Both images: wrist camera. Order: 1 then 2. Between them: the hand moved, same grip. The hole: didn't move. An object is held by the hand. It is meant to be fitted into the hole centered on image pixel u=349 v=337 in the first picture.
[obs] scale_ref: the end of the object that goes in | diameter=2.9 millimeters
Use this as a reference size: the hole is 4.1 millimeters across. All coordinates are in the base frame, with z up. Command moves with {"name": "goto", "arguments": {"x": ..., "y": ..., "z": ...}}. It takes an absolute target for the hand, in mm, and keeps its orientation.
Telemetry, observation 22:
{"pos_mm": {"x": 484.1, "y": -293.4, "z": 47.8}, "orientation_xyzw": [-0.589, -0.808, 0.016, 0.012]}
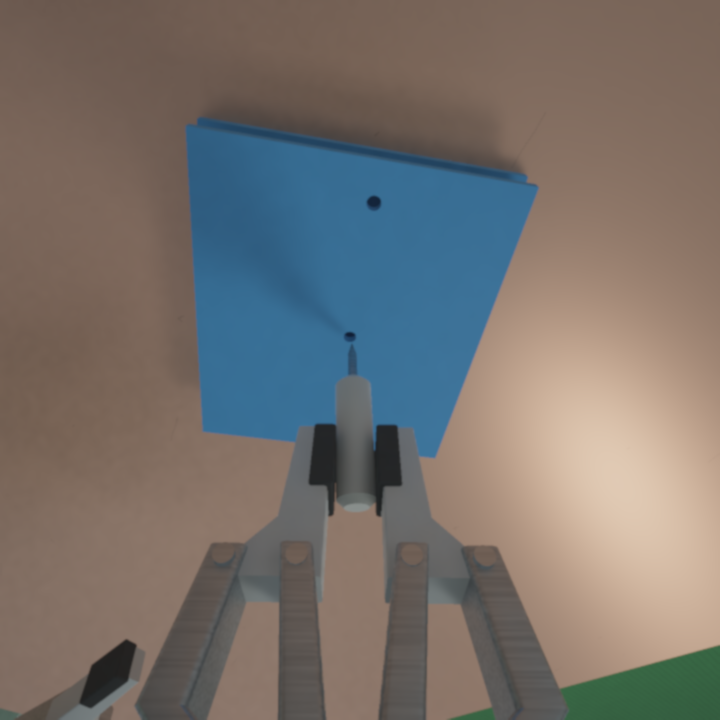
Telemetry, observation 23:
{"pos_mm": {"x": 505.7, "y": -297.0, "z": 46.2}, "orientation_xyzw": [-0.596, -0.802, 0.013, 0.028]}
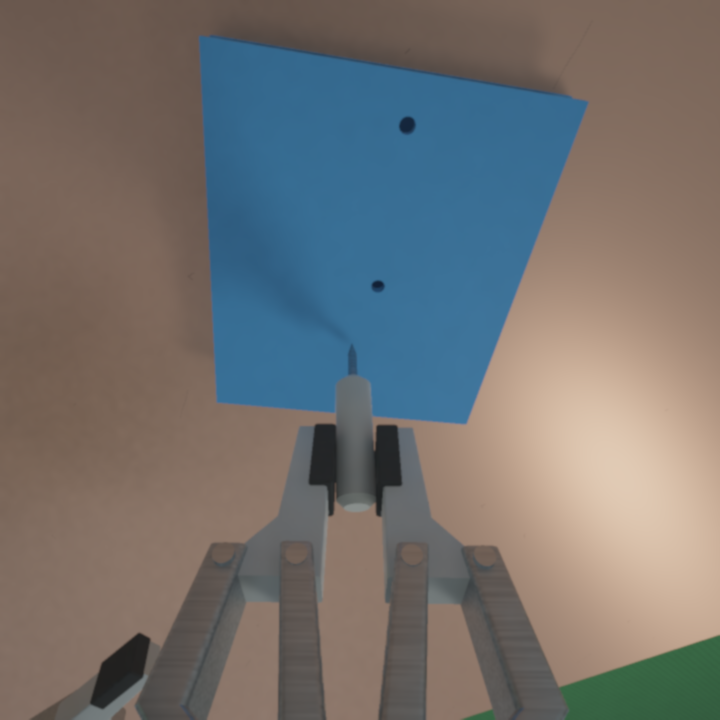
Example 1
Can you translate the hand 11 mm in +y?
{"name": "goto", "arguments": {"x": 505.7, "y": -286.0, "z": 46.2}}
